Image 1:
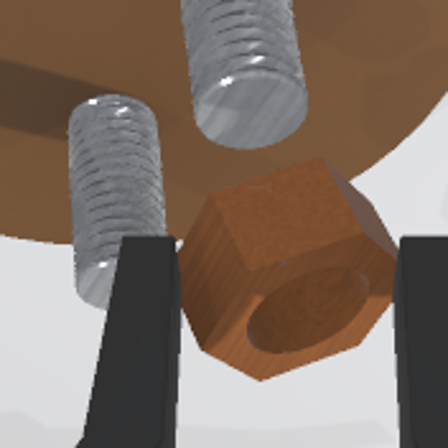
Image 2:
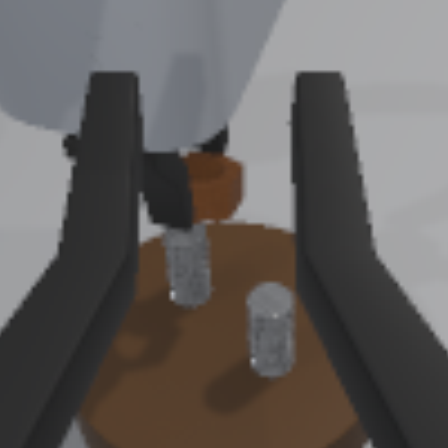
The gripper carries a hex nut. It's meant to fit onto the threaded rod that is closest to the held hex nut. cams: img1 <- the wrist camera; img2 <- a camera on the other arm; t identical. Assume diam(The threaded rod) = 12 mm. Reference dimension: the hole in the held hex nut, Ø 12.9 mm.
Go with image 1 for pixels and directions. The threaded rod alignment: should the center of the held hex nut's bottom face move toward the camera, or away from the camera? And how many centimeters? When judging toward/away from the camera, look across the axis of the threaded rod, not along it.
toward, 0.57 cm
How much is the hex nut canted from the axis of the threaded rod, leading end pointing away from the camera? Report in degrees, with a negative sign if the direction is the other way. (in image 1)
2
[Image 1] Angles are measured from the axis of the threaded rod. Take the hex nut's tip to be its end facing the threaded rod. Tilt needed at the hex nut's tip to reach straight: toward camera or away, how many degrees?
Toward, 2°
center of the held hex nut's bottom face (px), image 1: (269, 234)
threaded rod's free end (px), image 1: (252, 114)
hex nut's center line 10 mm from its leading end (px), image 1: (307, 310)
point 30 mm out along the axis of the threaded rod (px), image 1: (290, 374)
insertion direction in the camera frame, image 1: [-0.13, -0.85, 0.51]
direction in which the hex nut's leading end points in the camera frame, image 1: [-0.38, -0.77, 0.52]
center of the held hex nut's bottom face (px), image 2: (202, 204)
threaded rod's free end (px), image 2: (184, 229)
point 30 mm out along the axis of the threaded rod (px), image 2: (175, 146)
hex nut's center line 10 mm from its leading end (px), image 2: (201, 170)
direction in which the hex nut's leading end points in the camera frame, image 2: [0.02, 0.89, 0.45]
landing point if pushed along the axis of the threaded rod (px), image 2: (204, 232)
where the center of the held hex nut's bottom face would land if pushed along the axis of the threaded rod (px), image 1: (257, 150)
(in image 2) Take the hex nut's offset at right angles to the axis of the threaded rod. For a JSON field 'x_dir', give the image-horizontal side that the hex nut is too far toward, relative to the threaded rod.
right
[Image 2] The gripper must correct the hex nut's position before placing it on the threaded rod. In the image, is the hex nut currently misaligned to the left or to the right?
To the right
